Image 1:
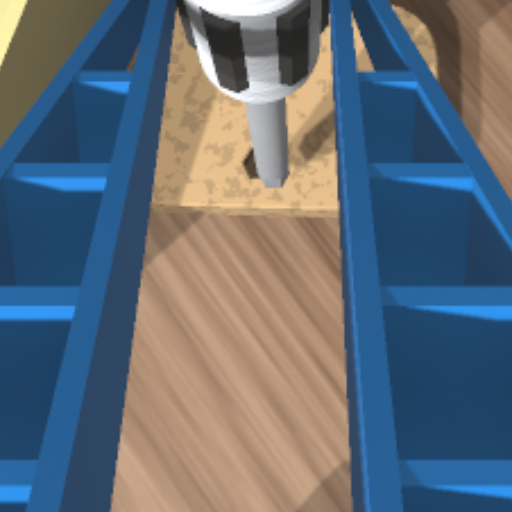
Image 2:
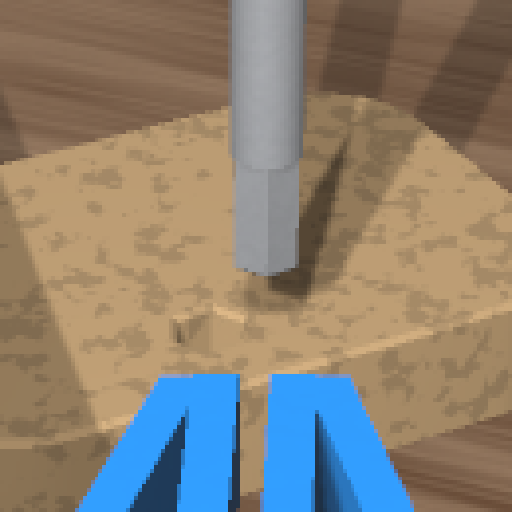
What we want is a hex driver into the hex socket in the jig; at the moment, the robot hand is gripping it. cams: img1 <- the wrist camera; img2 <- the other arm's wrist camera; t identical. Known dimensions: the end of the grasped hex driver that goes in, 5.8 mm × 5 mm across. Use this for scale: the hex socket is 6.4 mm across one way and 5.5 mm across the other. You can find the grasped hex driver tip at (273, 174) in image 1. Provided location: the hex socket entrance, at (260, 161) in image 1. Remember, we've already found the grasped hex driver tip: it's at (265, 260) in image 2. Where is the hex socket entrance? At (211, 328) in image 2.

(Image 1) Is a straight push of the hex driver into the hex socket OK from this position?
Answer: No. Shift the hex driver 2.7 mm left and 3.7 mm up in the image. Then slide it straight in.
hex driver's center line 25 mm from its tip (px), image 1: (270, 146)
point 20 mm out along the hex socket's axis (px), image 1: (257, 141)
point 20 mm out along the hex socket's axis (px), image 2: (215, 113)
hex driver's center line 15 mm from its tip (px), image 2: (267, 95)
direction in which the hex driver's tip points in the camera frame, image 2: [-0.02, 0.87, 0.50]
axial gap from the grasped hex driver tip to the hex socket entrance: 7.6 mm
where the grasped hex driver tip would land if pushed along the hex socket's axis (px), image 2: (263, 341)
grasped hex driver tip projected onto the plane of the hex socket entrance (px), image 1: (274, 181)
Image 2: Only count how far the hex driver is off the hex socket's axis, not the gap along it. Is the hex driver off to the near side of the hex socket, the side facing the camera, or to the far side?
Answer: near
